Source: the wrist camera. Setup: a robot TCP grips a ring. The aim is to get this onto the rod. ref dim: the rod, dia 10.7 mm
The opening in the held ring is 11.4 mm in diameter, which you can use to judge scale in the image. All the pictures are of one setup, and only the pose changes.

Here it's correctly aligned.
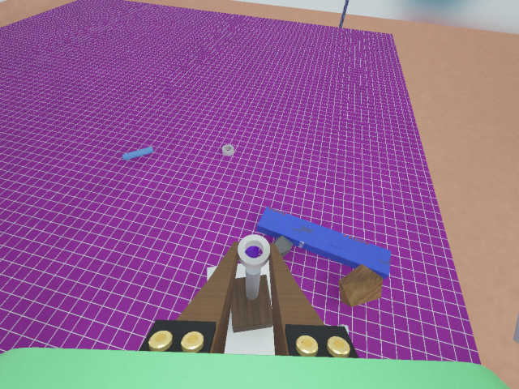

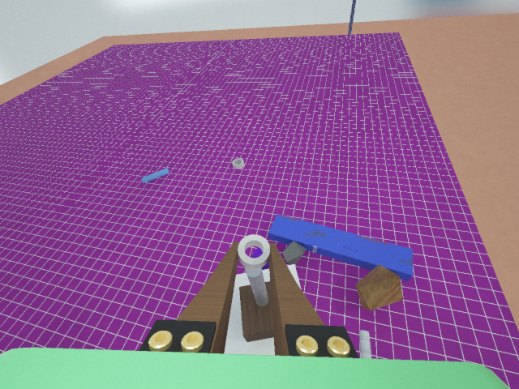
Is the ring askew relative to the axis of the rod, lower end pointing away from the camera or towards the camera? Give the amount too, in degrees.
6° away
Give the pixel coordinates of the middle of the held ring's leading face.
(253, 254)

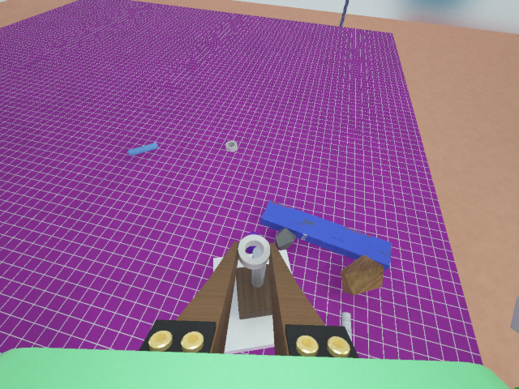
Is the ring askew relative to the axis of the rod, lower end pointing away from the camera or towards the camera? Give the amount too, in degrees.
0°
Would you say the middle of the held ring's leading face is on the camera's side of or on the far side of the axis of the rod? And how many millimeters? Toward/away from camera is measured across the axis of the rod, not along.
10.7 mm to the camera's side
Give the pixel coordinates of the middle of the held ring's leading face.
(253, 254)

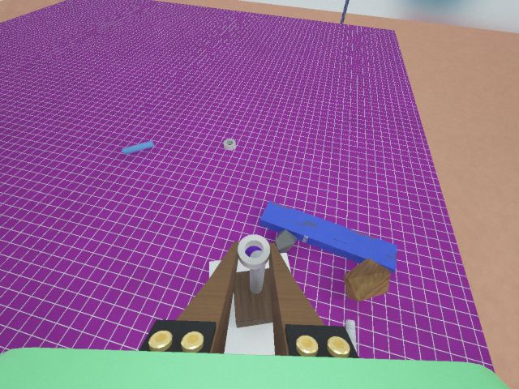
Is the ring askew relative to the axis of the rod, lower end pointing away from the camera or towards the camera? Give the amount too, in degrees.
0°
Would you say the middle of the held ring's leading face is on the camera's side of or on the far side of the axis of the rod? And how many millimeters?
2.3 mm to the camera's side
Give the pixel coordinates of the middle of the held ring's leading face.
(253, 254)

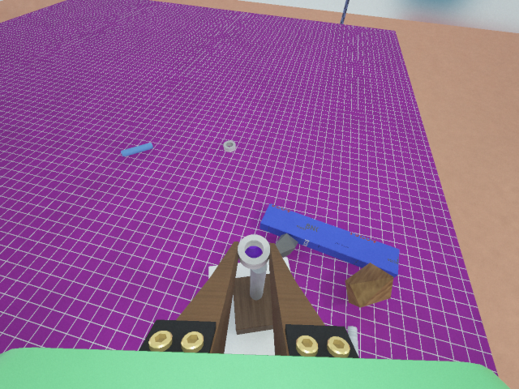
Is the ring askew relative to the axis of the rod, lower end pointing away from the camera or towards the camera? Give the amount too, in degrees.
0°
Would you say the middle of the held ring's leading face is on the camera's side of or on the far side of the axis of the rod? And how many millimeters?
2.7 mm to the far side
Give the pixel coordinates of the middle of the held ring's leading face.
(253, 254)

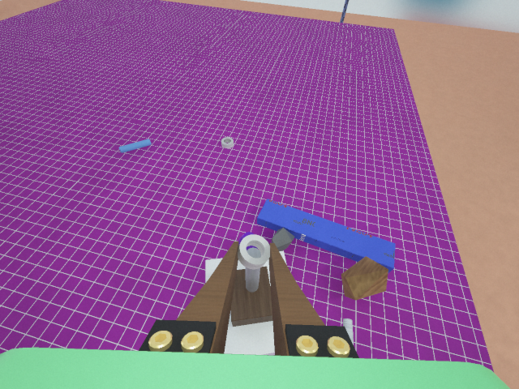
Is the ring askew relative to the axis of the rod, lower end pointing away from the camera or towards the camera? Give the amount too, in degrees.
1° towards
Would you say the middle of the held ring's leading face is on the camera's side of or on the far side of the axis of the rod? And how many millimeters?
2.5 mm to the camera's side
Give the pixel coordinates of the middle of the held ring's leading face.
(252, 254)

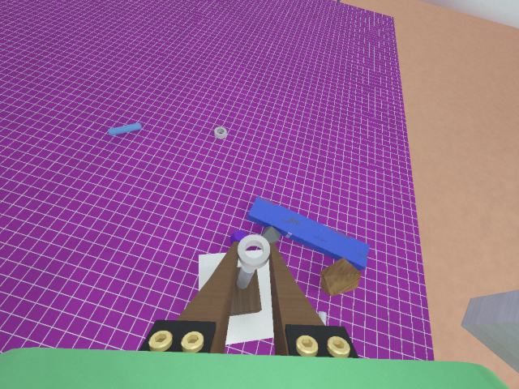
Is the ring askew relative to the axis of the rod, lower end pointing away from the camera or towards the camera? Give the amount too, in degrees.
4° towards
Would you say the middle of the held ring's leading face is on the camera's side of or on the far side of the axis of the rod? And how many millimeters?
1.6 mm to the camera's side
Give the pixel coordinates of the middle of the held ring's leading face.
(253, 254)

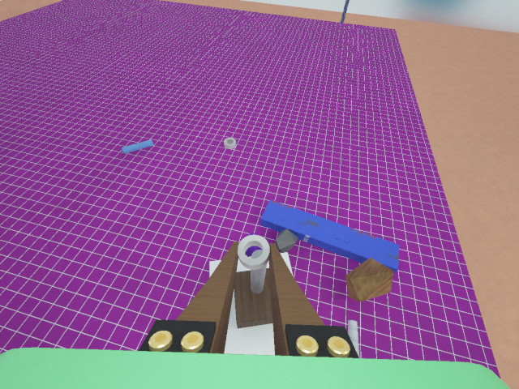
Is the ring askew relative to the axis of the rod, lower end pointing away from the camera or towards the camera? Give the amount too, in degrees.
2° away
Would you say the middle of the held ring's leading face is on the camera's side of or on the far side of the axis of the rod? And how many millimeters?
1.5 mm to the camera's side
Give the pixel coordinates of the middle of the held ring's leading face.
(254, 254)
